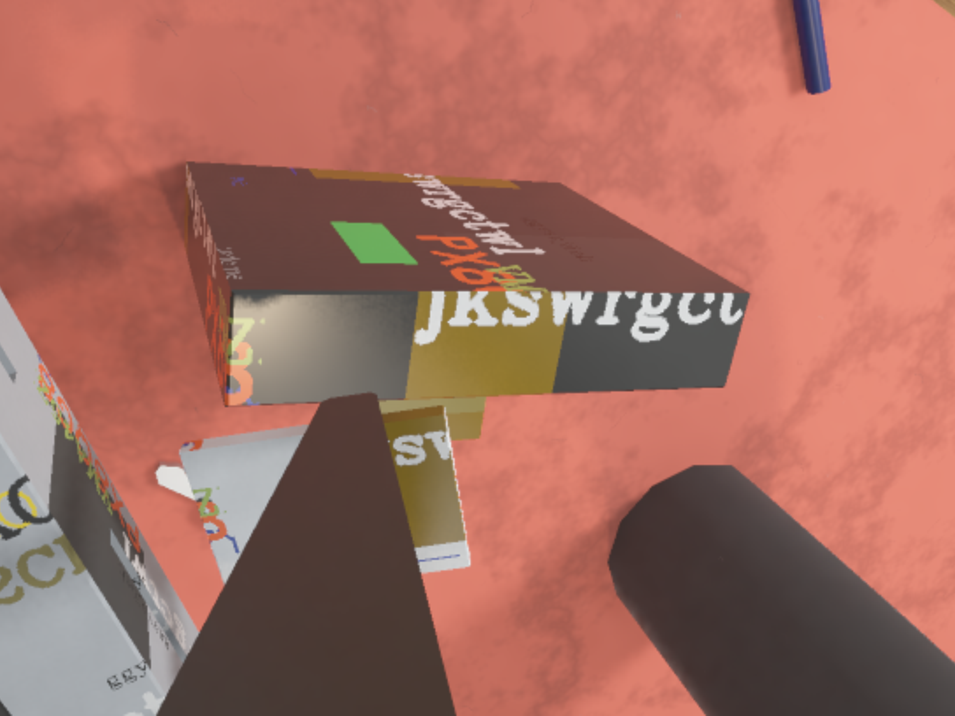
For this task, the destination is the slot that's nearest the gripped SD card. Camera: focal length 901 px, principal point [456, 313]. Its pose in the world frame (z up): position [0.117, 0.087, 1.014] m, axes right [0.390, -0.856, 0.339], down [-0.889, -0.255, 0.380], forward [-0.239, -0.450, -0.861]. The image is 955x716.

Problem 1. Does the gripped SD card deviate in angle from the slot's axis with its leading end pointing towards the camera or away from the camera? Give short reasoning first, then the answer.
If it were straight, the gripped SD card would be seen about 82° from end-on
It's seen about 72° from end-on
Its rear end leans 82 - 72 = 10° towards the camera, so its leading end points away from the camera
Answer: away
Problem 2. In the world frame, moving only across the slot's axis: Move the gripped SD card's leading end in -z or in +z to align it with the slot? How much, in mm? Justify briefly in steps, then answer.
Move down in the image ≈ 6.7 mm, along [-0.62, -0.52, 0.59]
Move away from the camera ≈ 5.6 mm, along [-0.45, -0.38, -0.81]
z: 6.7 × 0.59 + 5.6 × -0.81 = -0.6 mm
Answer: 0.6 mm -z
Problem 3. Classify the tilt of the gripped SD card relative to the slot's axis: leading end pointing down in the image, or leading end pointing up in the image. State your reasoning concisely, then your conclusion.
Leading end at [206, 524]
30 mm back along its center line: [442, 491]
If it were straight, that would be at [424, 428]
The difference has a component of 64.7 px down in the image
At about 7.84 px/mm, that's 64.7 / 7.84 = 8.3 mm
Its rear end leans asin(8.3 / 30) = 16° that way, so its leading end points up in the image
Answer: up
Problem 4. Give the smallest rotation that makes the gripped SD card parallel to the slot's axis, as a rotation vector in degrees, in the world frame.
[13, 11, 7]
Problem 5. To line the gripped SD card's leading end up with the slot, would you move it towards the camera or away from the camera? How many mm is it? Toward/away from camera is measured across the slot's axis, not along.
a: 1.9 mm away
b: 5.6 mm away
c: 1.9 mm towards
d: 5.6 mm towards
b
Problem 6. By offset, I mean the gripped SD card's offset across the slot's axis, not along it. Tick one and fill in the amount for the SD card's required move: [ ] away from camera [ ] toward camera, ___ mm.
Away from camera, 5.6 mm
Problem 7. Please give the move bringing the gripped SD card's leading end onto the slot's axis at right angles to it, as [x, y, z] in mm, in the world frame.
[-6.6, -5.6, -0.5]
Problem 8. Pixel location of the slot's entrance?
[152, 606]
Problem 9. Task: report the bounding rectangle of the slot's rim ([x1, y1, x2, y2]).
[110, 528, 192, 678]
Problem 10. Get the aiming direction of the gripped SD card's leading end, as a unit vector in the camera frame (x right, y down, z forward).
[-0.99, 0.14, 0.02]
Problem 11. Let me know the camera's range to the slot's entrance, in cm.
12.8 cm
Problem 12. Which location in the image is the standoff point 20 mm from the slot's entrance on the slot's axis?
[298, 539]
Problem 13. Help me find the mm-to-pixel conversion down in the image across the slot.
7.9
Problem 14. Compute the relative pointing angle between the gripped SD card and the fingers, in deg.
90
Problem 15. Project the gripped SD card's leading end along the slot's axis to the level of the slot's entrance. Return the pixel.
[124, 561]
